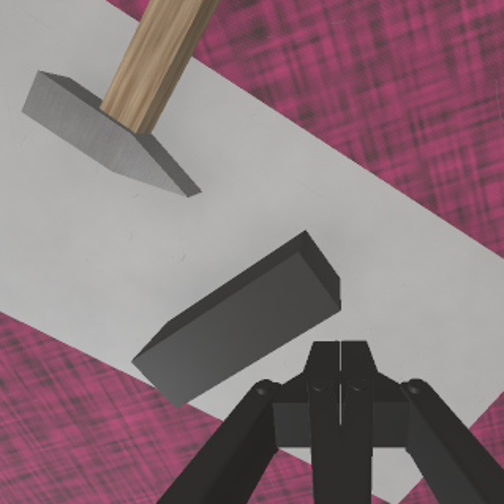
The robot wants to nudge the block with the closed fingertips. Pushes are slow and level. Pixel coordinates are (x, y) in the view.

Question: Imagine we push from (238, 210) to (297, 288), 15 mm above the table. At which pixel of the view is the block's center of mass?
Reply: (242, 317)

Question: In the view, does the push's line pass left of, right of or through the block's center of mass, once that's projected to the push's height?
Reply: Right of it

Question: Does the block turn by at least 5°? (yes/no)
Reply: yes
